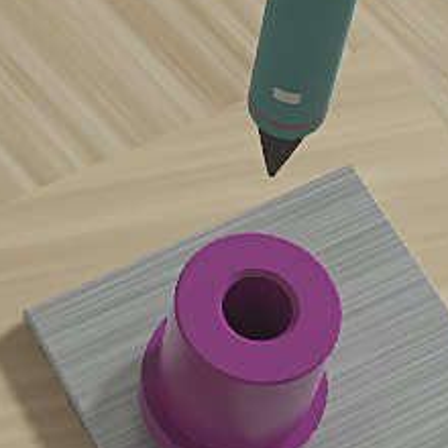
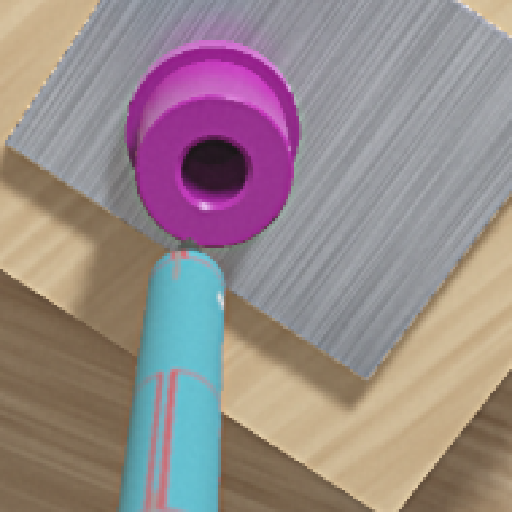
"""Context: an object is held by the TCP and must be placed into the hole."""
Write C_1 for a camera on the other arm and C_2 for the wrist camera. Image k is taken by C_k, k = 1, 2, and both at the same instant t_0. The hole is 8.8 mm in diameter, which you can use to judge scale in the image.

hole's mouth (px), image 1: (258, 306)
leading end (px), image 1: (271, 173)
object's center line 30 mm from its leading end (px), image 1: (303, 32)
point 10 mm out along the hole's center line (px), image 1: (269, 270)
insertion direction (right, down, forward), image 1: [-0.03, 0.53, 0.85]
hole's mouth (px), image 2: (214, 172)
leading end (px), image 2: (190, 240)
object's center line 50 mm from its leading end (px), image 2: (176, 410)
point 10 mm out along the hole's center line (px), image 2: (214, 192)
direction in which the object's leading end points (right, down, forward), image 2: [0.08, -0.35, 0.93]
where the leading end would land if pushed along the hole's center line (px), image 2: (190, 173)
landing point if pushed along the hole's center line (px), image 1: (235, 295)

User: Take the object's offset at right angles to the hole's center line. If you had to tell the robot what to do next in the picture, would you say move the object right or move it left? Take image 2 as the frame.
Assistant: I'd say move it right.

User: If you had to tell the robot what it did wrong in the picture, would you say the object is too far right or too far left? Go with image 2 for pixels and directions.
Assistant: I'd say it's too far left.

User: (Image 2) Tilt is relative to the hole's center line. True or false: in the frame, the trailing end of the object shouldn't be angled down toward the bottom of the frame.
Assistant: True

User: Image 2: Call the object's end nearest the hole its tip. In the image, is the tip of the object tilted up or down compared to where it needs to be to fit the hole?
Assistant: up

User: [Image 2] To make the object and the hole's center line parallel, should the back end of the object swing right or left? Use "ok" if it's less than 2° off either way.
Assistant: ok
